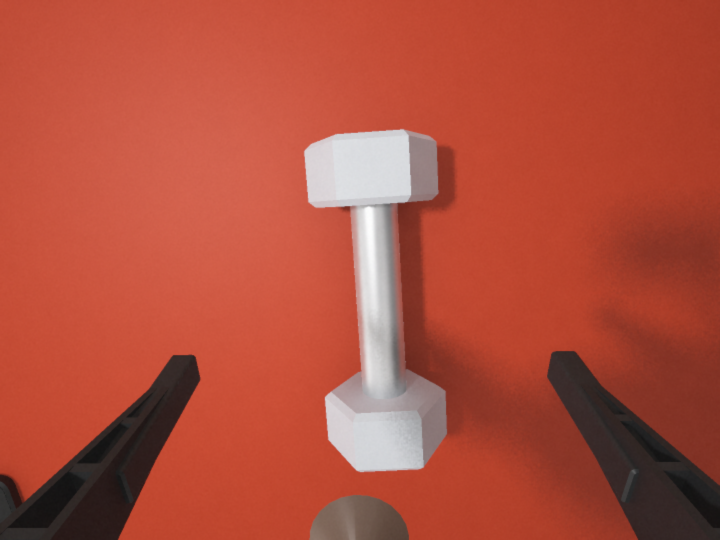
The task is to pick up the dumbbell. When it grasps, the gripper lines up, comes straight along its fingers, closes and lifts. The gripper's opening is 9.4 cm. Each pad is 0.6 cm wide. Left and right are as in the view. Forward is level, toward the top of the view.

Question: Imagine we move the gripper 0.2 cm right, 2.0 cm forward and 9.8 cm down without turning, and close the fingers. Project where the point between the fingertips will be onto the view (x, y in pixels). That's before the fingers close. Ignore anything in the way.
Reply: (374, 250)

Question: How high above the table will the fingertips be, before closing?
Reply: 4.1 cm

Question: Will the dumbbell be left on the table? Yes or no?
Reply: Yes

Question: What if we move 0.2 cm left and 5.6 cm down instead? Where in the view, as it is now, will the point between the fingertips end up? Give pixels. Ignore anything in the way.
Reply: (364, 311)

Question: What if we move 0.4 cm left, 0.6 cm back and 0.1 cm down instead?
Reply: (356, 384)
